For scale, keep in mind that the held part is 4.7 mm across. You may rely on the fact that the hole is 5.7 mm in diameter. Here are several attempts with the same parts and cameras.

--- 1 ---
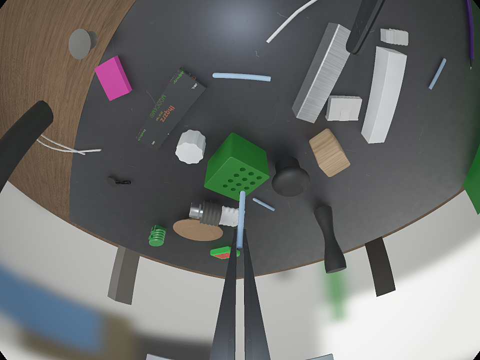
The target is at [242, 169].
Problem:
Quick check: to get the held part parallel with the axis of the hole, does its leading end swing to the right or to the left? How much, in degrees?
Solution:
3.5 degrees left
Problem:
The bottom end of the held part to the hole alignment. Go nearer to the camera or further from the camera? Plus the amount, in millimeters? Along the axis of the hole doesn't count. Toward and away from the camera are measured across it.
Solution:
2.1 mm further
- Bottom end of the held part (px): [242, 191]
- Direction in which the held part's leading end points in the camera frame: [0.06, -0.79, 0.61]

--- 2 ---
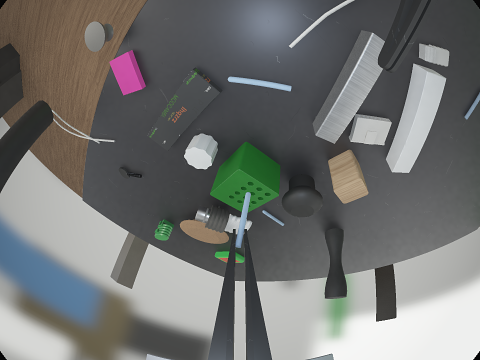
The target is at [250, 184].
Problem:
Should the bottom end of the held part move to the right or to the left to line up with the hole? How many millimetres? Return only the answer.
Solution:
0.2 mm right
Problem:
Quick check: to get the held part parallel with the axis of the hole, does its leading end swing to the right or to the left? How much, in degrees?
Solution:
0.1 degrees right
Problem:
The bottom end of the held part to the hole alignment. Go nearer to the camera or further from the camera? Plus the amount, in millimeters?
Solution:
0.1 mm nearer
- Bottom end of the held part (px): [248, 192]
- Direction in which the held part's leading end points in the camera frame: [0.18, -0.75, 0.64]

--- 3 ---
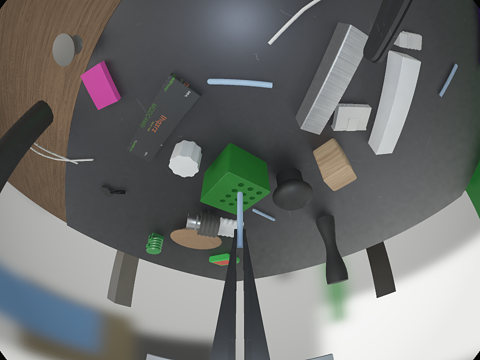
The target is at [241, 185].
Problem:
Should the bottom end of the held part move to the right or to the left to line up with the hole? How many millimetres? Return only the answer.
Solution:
1.1 mm right
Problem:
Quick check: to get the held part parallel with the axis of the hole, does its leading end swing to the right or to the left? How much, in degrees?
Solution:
0.0 degrees
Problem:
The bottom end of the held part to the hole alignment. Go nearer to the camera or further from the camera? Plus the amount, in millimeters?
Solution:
0.5 mm nearer
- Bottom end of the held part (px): [240, 191]
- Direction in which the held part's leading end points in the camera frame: [0.00, -0.76, 0.65]

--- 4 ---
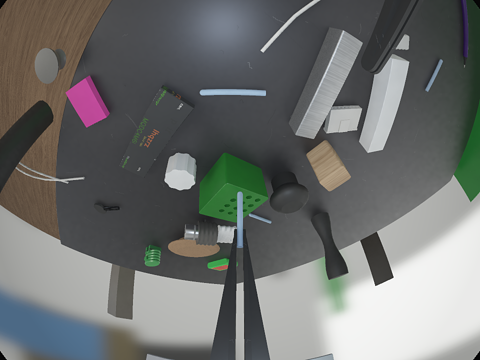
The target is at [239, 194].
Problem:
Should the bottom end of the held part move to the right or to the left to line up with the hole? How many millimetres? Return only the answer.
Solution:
0.5 mm left
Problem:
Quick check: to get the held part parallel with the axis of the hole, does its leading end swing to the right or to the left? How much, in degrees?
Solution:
6.0 degrees left
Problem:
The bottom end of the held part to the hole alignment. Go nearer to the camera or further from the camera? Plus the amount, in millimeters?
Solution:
5.1 mm further
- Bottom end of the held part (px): [240, 191]
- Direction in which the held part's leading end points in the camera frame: [0.00, -0.76, 0.65]

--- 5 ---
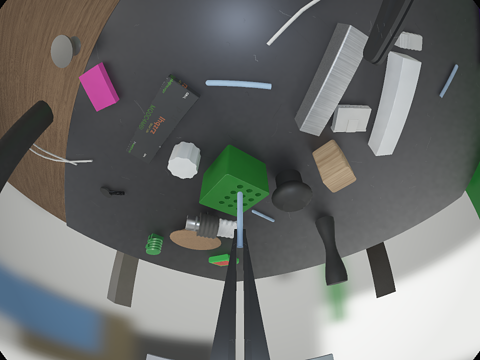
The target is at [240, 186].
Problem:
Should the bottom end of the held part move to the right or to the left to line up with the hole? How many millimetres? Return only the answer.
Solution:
0.0 mm
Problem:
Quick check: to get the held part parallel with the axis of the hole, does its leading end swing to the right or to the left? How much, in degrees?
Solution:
0.0 degrees
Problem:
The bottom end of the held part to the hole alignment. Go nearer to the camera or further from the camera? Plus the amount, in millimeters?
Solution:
0.0 mm
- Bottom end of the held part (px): [240, 191]
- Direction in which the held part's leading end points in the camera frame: [0.00, -0.76, 0.65]

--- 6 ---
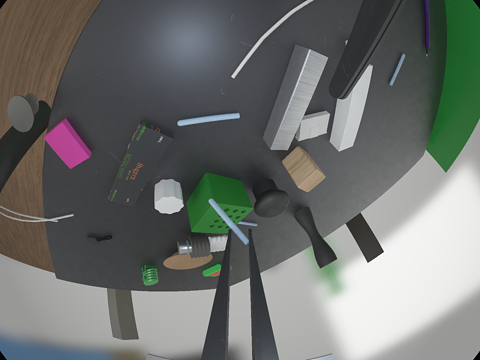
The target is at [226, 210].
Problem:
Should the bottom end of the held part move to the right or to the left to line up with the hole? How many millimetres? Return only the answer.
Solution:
12.3 mm right
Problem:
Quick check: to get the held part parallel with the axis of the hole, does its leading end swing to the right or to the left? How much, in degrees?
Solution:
21.4 degrees right
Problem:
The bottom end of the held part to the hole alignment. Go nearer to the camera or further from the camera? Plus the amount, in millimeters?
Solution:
26.0 mm further
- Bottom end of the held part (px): [209, 199]
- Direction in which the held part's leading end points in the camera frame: [-0.63, -0.59, 0.50]

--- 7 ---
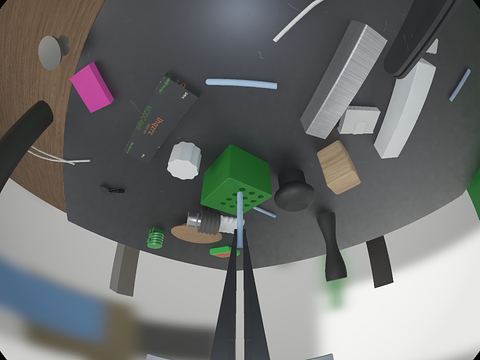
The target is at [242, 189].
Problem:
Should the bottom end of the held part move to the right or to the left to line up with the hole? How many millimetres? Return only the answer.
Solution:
2.1 mm right
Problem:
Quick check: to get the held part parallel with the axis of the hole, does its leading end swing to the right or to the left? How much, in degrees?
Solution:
0.2 degrees right
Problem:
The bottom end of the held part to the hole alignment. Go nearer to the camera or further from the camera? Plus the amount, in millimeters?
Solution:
1.9 mm nearer
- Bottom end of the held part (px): [240, 191]
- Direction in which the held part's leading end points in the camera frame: [0.00, -0.76, 0.65]

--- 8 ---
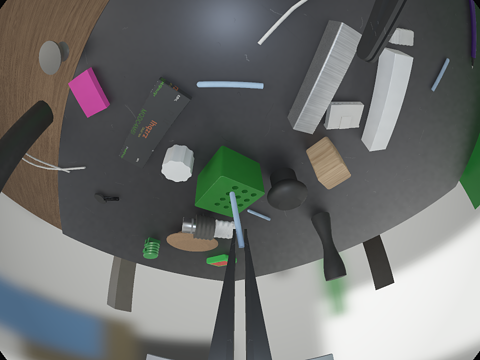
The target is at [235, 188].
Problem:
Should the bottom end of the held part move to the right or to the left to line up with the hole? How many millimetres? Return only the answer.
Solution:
3.1 mm right
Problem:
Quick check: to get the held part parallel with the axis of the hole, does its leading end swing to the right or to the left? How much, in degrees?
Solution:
6.6 degrees right
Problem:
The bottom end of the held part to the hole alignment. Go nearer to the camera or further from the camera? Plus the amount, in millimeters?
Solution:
0.8 mm further
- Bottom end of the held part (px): [231, 191]
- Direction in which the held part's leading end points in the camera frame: [-0.17, -0.77, 0.62]
